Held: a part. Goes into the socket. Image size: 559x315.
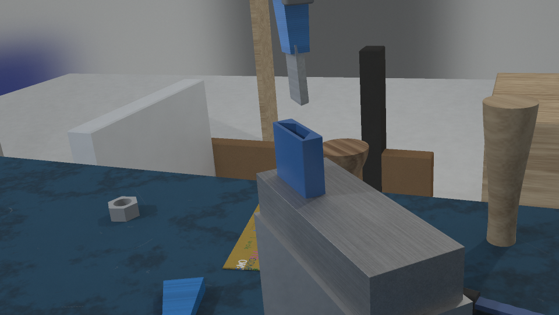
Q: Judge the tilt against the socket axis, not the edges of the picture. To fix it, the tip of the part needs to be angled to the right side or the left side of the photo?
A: It needs to be angled to the left side.
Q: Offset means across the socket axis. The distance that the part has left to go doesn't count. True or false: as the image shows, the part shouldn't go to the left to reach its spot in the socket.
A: False
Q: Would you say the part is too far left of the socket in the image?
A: No
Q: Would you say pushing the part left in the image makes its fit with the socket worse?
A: No
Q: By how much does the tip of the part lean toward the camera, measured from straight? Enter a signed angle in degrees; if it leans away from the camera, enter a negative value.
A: 5.9°
